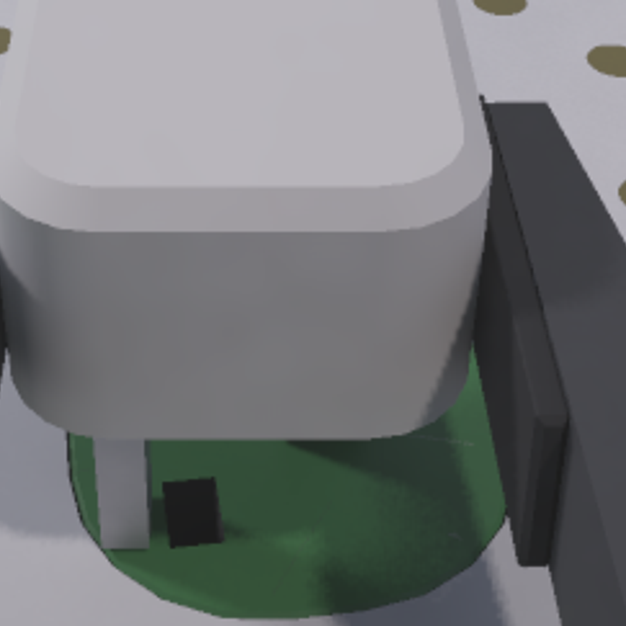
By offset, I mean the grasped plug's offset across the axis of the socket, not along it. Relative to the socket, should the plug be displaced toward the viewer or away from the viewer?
Away from the viewer
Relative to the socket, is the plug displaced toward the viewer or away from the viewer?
Toward the viewer
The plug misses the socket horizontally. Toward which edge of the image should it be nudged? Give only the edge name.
right
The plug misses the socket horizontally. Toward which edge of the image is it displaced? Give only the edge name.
left
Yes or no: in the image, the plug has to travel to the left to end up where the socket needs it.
No
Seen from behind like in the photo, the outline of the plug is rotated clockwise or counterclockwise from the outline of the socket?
clockwise
